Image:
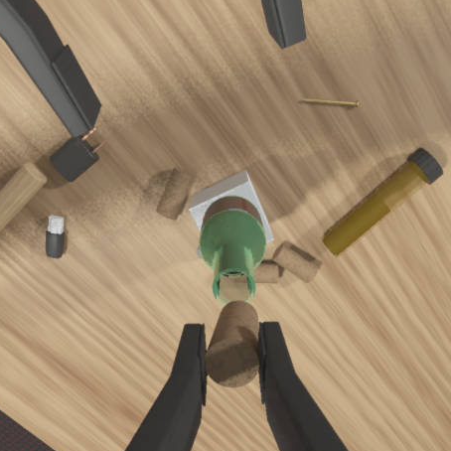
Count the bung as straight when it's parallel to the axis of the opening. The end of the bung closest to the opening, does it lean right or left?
It leans right.

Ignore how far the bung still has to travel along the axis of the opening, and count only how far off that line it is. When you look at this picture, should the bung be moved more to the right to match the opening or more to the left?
left

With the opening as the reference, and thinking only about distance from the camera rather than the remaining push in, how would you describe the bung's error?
Closer to the camera than the target

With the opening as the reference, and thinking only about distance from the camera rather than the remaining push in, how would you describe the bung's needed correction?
Further from the camera

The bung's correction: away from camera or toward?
Away from the camera.

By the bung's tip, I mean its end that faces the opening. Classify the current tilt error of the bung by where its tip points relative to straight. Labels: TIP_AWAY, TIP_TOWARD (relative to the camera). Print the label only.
TIP_AWAY

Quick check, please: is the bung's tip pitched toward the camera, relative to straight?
No

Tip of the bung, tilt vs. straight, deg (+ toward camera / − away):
-5.1°
